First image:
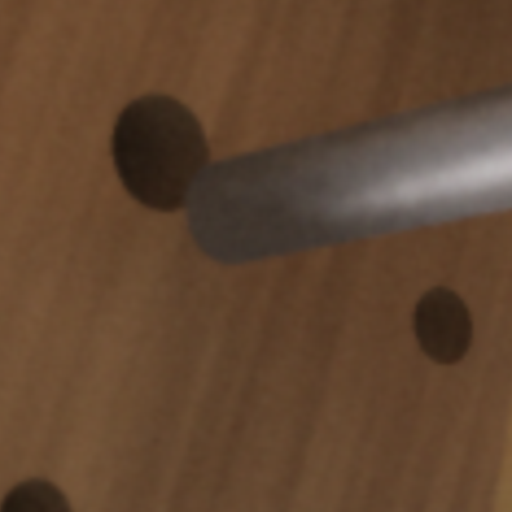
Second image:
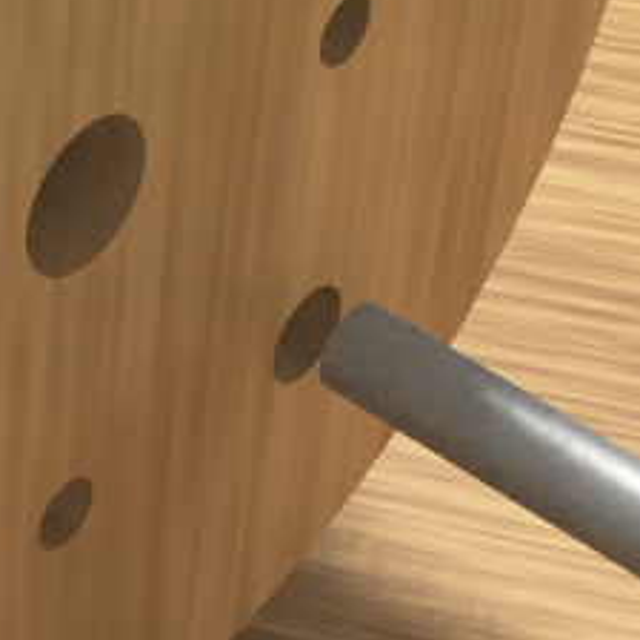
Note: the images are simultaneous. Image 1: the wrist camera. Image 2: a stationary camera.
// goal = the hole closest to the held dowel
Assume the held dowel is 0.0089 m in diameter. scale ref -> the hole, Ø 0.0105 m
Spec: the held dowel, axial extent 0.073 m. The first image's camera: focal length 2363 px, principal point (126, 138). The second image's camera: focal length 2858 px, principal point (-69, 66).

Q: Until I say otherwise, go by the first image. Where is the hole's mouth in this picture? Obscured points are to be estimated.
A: (161, 152)
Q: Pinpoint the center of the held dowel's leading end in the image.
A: (227, 212)
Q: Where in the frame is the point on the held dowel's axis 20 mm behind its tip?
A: (390, 174)
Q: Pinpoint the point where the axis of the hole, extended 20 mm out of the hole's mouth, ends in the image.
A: (310, 110)
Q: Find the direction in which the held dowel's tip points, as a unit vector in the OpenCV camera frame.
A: [-0.59, 0.17, 0.79]
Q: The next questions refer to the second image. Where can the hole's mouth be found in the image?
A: (307, 334)
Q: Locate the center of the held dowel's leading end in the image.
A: (349, 344)
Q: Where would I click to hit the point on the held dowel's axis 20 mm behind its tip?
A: (530, 452)
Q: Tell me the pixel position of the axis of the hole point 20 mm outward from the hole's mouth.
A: (482, 435)
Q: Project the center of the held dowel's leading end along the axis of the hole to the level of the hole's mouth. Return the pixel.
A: (288, 309)
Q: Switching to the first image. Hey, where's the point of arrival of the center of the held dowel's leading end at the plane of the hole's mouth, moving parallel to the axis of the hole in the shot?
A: (176, 225)
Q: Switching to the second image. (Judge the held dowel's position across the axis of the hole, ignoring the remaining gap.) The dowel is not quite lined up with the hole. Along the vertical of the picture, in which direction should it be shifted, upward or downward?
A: Downward
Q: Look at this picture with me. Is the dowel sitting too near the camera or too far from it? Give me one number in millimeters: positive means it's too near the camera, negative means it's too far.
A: +6 mm
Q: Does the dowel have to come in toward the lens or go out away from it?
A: out
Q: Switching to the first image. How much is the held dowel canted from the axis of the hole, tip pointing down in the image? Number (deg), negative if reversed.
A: 0
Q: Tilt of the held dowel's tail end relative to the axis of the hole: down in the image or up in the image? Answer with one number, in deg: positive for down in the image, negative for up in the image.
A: 0
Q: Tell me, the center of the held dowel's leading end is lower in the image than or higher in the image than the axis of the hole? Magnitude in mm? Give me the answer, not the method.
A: 6 mm lower
